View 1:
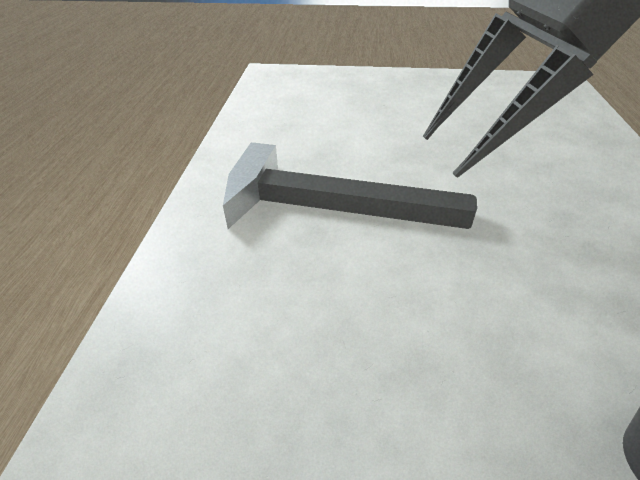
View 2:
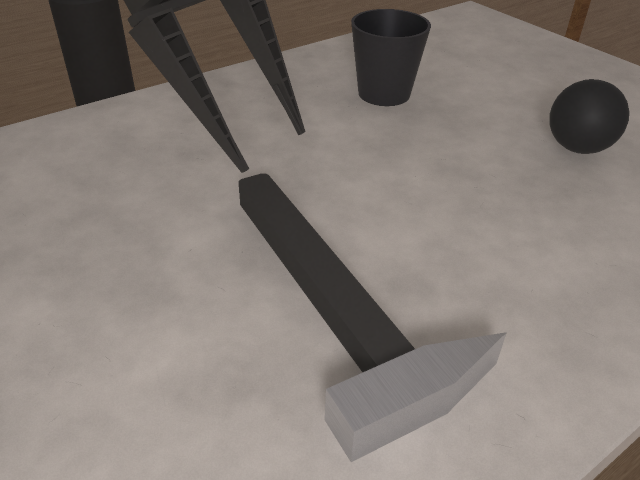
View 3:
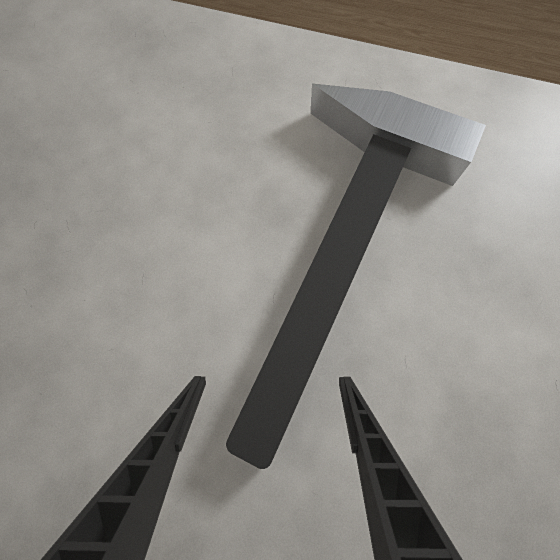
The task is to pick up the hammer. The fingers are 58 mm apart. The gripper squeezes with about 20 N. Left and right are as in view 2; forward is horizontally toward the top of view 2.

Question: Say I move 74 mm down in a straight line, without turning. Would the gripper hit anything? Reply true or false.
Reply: true
